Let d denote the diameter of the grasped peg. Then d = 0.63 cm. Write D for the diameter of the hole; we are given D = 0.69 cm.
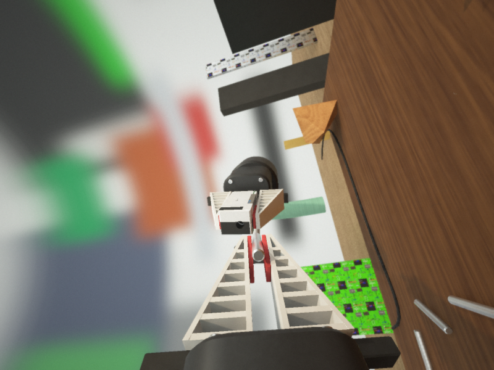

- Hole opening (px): (240, 224)
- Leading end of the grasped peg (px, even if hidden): (256, 236)
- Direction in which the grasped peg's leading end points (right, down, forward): [0.02, 0.03, 1.00]
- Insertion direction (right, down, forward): [0.14, -0.25, 0.96]
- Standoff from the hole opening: 20.3 mm
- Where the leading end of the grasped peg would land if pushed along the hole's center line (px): (258, 224)

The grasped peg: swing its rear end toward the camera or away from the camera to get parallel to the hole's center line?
Away

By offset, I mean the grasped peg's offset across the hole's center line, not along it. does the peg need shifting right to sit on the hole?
no

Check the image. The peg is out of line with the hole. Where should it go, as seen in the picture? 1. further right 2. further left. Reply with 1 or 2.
2

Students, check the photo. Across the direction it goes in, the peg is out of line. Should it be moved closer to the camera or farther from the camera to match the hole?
Farther

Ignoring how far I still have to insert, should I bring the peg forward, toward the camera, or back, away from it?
I should bring it back.
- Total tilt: 18 deg
